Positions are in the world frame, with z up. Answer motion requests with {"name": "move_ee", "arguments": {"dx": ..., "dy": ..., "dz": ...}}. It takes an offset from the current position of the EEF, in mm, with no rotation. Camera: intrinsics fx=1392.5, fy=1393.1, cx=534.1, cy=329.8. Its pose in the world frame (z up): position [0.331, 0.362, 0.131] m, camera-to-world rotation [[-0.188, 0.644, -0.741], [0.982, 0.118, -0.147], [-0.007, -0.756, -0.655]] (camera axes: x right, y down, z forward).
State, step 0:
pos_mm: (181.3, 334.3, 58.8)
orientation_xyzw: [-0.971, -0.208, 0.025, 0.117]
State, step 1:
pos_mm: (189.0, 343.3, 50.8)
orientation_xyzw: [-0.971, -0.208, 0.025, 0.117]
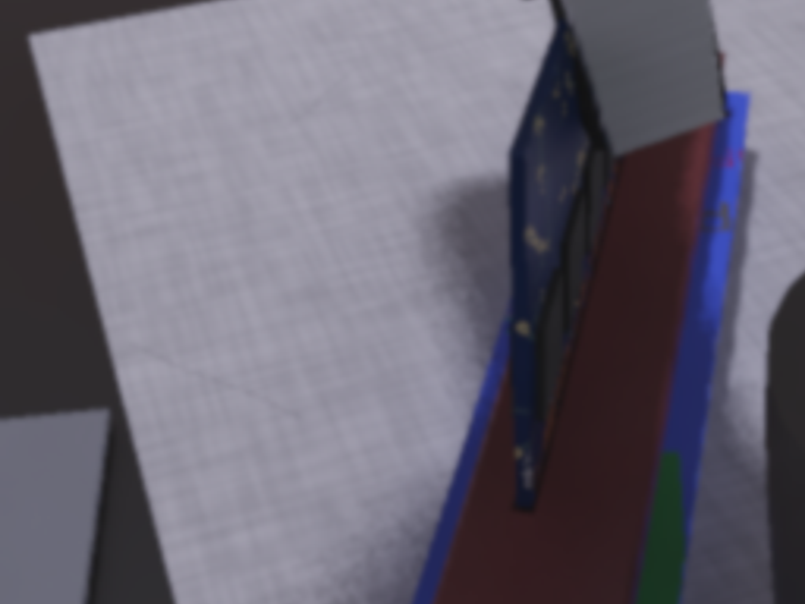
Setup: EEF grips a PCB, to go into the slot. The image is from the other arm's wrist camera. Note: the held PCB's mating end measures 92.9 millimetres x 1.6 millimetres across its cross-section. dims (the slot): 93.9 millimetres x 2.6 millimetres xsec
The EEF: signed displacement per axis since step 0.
(7.7, 9.0, -8.0)

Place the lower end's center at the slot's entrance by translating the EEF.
{"name": "move_ee", "arguments": {"dx": 0.0, "dy": -0.1, "dz": -0.2}}
